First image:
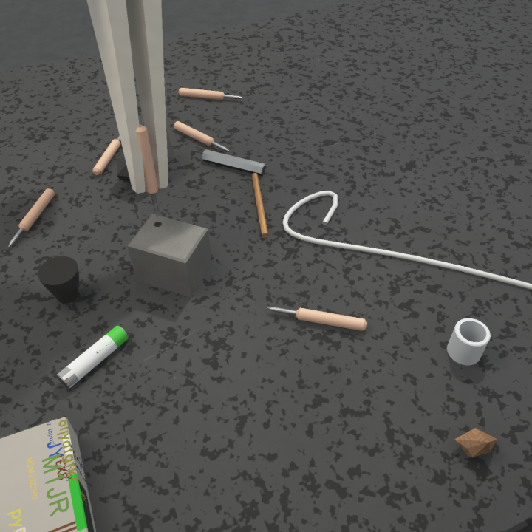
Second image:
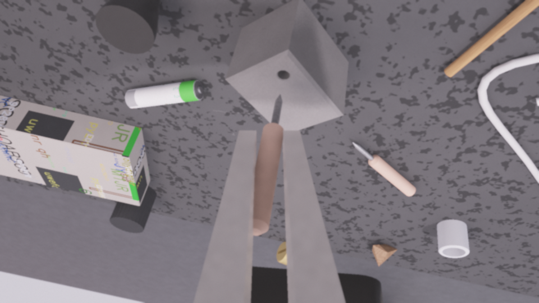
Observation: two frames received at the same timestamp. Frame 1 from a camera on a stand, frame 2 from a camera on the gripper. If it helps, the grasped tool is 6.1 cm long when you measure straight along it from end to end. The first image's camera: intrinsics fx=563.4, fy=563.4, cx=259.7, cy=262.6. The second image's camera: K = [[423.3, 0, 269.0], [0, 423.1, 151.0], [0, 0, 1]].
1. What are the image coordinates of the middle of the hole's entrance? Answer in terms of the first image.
[157, 223]
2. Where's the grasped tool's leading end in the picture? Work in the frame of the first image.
[157, 217]
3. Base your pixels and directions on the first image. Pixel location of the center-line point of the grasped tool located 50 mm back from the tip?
[143, 144]
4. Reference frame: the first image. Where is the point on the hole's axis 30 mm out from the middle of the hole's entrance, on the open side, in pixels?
[150, 187]
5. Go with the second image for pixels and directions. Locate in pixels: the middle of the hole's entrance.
[283, 75]
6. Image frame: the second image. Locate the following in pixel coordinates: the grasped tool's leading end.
[280, 94]
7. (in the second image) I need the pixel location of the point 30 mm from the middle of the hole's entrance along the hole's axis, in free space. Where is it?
[270, 136]
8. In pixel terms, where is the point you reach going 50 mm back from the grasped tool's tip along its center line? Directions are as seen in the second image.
[260, 199]
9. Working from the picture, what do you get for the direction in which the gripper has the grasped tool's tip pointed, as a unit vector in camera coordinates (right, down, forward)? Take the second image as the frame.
[0.13, -0.72, 0.69]
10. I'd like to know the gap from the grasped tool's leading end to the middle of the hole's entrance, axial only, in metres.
0.0076 m
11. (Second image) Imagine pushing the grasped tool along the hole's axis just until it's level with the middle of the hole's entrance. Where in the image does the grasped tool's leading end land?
[283, 80]
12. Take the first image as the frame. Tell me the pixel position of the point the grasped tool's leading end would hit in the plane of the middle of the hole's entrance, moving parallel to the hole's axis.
[159, 226]
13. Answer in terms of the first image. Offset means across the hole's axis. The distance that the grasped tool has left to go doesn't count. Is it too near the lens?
Yes
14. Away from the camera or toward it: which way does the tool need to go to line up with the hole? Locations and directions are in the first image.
away
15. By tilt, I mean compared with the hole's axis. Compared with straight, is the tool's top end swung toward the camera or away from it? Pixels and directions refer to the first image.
The top end is swung away from the camera.
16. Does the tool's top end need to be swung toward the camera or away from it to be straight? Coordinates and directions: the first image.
The top end needs to be swung toward the camera.
